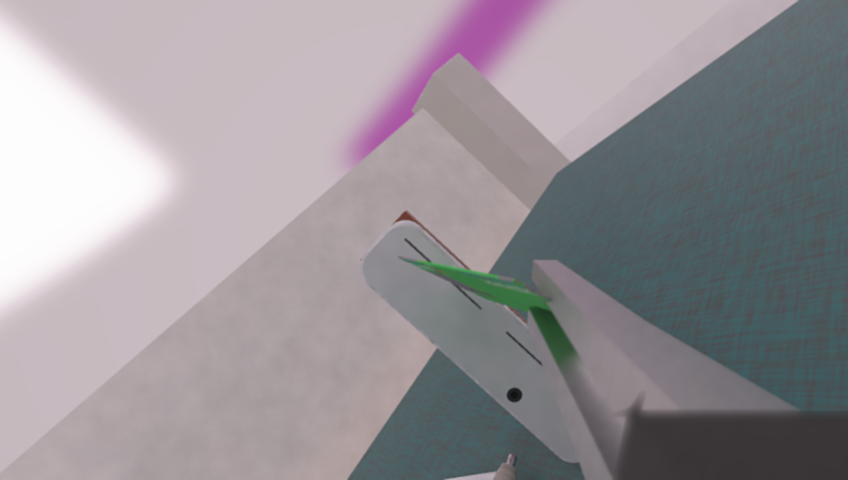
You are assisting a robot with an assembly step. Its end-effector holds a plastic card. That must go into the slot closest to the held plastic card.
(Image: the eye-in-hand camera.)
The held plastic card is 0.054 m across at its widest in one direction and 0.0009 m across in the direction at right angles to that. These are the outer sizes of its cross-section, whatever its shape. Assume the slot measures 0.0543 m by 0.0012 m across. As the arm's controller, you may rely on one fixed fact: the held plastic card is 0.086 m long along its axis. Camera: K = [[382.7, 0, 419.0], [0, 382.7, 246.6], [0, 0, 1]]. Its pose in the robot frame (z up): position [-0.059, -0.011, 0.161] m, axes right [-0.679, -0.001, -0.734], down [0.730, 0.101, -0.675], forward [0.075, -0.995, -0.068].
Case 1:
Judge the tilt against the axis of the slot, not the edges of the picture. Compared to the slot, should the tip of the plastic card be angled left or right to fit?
Right.

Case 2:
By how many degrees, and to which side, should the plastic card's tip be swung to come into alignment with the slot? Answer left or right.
23 degrees, right

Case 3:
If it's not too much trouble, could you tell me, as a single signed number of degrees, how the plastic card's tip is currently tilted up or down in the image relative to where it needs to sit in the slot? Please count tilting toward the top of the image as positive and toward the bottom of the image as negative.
-3°

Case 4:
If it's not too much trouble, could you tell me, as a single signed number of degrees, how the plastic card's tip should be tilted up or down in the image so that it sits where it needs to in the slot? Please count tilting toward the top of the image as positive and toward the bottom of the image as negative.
+3°

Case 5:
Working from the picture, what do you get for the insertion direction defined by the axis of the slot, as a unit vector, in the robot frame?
[0.00, -1.00, 0.00]

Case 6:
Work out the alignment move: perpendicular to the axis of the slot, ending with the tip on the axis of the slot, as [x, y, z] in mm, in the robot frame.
[-0.2, 0.0, 0.0]

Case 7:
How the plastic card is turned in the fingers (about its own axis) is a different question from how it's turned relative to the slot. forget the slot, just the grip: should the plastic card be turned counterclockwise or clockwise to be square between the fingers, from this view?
counterclockwise

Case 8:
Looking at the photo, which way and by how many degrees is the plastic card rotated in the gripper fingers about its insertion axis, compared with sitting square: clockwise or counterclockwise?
clockwise, 31°

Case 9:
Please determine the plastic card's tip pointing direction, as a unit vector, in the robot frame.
[0.30, -0.92, 0.26]

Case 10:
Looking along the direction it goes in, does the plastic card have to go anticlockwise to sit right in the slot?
No

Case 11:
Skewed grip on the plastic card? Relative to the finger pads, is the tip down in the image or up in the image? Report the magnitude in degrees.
14 degrees down

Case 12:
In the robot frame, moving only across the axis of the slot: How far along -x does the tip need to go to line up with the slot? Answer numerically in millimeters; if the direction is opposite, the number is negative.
0.2
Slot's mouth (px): (443, 274)
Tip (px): (445, 278)
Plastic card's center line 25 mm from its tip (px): (471, 286)
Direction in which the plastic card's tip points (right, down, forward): [-0.39, -0.05, 0.92]

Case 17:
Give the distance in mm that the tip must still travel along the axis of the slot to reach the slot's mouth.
Can't tell exactly from nearly end-on: roughly 4 to 25 mm. A look from the side would help.
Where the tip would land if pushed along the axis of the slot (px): (443, 274)
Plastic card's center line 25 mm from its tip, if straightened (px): (448, 289)
